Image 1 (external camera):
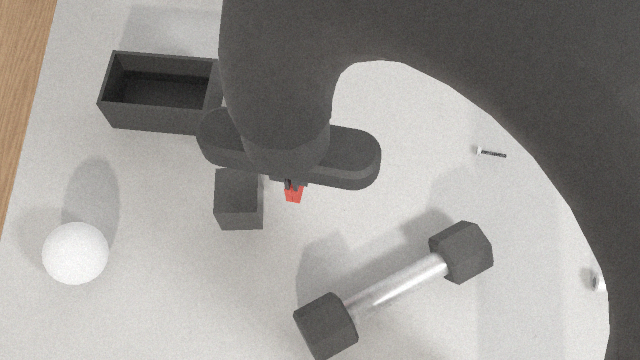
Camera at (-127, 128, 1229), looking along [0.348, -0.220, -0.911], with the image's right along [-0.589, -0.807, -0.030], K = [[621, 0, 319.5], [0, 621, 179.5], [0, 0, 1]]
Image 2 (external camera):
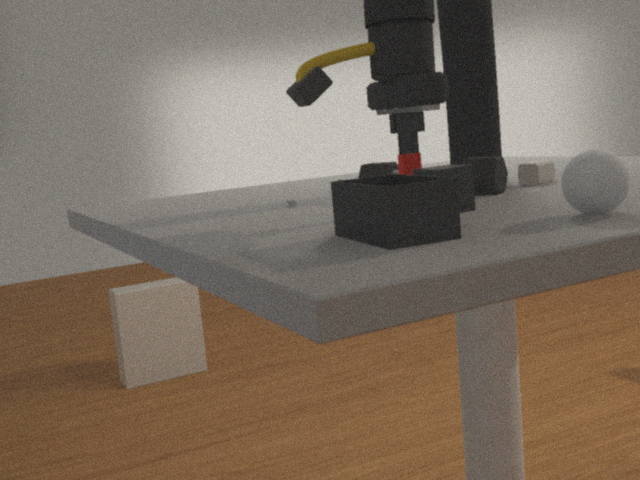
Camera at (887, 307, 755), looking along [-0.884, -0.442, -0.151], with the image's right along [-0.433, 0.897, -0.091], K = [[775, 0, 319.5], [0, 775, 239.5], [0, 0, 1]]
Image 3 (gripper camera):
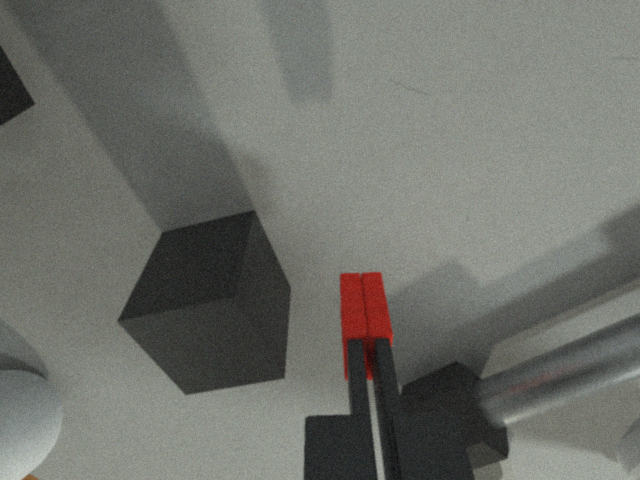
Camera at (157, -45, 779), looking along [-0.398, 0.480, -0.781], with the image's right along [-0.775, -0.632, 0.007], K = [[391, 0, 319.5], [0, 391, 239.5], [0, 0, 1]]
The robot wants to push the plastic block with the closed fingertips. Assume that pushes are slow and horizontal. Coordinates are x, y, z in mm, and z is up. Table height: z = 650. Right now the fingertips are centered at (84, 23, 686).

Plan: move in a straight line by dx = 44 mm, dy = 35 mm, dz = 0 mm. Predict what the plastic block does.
It slides, and turns counterclockwise by about 25° (seen from above).

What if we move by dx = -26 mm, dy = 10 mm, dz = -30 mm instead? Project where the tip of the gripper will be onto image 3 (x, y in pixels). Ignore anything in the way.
(382, 283)

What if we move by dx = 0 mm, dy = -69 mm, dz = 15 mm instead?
(569, 182)
